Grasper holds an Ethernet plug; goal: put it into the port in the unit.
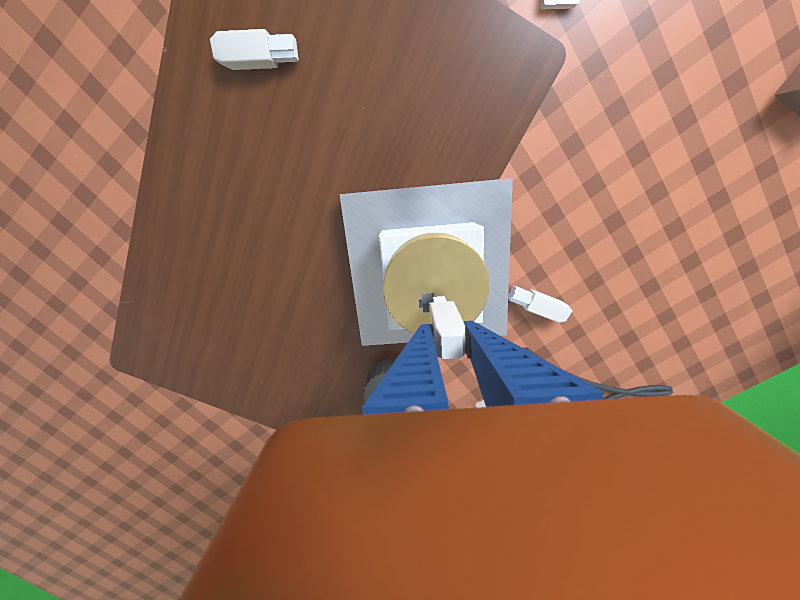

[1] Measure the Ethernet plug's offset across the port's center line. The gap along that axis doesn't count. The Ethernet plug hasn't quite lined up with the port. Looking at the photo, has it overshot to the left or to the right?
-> It has overshot to the right.

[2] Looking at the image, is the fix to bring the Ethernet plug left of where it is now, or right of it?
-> The fix is to bring it left.

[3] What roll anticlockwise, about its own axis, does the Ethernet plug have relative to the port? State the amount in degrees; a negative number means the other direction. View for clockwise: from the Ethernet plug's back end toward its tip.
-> 0
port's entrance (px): (428, 302)
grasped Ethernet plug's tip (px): (439, 305)
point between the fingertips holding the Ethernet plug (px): (446, 332)
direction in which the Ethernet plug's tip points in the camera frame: [0.02, -0.33, 0.94]
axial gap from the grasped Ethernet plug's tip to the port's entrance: 7.2 mm
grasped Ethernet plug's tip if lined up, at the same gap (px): (429, 307)
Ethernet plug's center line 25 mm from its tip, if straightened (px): (444, 323)
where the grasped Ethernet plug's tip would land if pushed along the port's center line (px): (437, 301)
